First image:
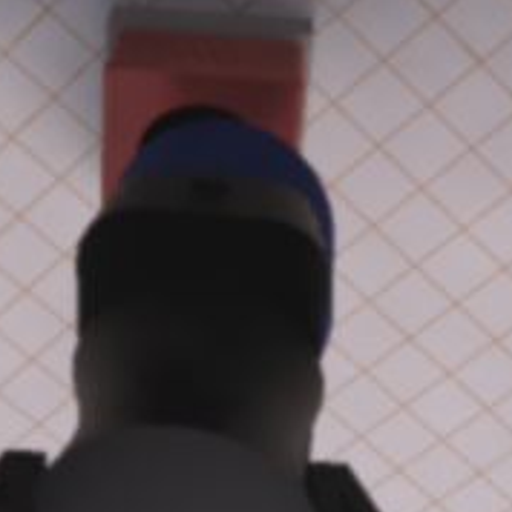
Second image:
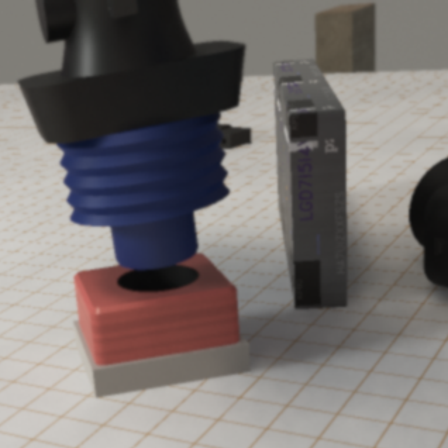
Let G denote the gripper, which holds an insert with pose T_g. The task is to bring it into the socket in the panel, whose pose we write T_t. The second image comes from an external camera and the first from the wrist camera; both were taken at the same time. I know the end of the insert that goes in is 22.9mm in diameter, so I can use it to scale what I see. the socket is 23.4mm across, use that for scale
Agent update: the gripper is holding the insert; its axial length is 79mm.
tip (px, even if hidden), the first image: (227, 189)
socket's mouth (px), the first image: (200, 162)
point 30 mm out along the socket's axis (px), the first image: (185, 248)
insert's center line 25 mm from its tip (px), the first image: (214, 272)
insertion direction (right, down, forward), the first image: [0.07, -0.46, 0.89]
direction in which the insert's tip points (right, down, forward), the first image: [0.09, -0.50, 0.86]
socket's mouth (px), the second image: (157, 277)
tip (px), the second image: (157, 255)
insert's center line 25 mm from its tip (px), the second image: (143, 166)
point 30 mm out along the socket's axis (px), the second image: (148, 173)
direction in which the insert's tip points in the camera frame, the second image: [0.17, 0.92, 0.36]
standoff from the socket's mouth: 8 mm
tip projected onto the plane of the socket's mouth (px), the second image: (159, 284)
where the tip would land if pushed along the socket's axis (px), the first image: (230, 168)

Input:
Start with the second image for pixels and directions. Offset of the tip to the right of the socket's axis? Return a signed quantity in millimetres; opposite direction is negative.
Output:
0

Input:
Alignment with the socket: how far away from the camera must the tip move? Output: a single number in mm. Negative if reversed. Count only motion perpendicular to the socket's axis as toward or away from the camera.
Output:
6

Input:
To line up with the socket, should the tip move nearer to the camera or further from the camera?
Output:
further

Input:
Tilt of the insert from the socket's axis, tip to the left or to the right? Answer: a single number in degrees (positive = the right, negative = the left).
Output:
3

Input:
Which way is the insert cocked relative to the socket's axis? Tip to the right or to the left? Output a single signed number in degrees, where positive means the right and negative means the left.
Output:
3
